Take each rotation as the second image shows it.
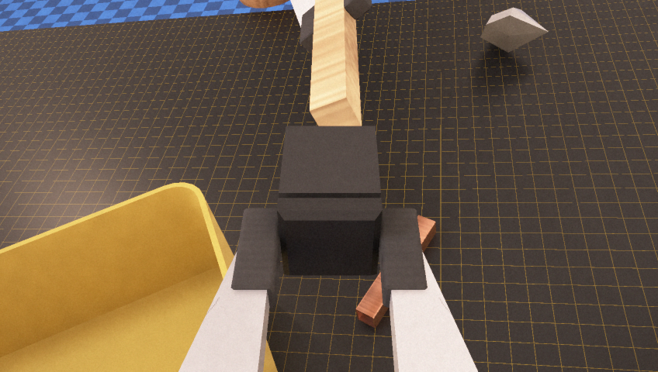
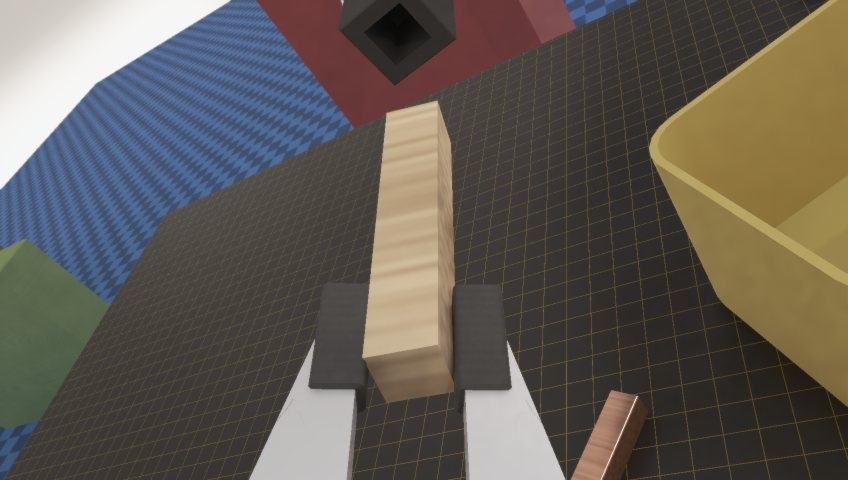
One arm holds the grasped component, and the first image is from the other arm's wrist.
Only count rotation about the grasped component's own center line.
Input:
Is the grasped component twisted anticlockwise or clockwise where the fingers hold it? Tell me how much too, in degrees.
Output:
17° anticlockwise
